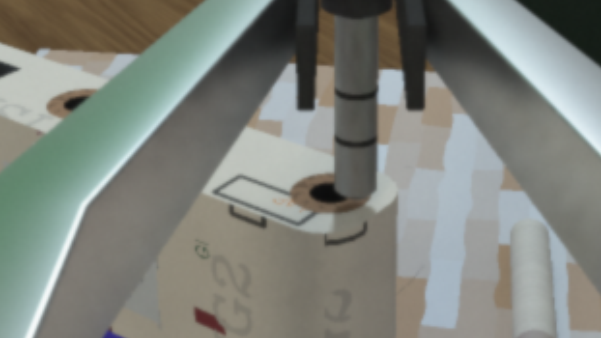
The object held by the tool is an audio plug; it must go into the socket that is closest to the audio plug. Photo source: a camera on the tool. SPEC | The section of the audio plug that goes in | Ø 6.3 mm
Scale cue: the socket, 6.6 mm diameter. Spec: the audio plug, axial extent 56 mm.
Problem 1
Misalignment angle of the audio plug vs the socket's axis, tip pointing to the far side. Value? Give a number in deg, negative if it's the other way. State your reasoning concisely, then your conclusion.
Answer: Tip at [355, 192]
30 mm back along its center line: [356, 4]
If it were straight, that would be at [356, 5]
The difference has a component of 0.5 px to the far side
At about 2.53 px/mm, that's 0.5 / 2.53 = 0.2 mm
Its top leans asin(0.2 / 30) = 0° that way
Final answer: 0
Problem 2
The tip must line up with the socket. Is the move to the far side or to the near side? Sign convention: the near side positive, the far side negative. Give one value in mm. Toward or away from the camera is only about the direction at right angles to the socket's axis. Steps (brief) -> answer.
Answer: Tip at [355, 192], socket at [330, 192]
Gap along the axis ≈ 2.1 mm
Pushed straight in, it lands at [355, 204]
Its miss has a component of 11.8 px to the near side
Scale that way ≈ 3.32 px/mm
Offset = 11.8 / 3.32 = 3.6 mm
Final answer: -3.6
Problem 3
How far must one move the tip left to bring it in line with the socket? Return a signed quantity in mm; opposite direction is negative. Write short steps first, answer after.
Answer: Tip at [355, 192], socket at [330, 192]
Gap along the axis ≈ 2.1 mm
Pushed straight in, it lands at [355, 204]
Its miss has a component of 25.1 px right
Scale that way ≈ 6.61 px/mm
Offset = 25.1 / 6.61 = 3.8 mm
Final answer: 3.8
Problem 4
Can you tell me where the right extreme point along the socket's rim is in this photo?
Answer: [352, 192]
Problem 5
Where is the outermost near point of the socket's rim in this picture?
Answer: [330, 203]
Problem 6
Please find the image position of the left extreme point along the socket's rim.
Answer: [309, 192]
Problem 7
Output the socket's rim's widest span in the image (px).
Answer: 43
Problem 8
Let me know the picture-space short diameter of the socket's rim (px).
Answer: 21
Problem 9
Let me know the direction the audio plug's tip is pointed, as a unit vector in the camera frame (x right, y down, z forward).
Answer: [0.00, 0.95, 0.32]
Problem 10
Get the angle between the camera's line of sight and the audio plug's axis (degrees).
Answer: 61
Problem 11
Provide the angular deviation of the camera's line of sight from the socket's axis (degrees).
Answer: 61
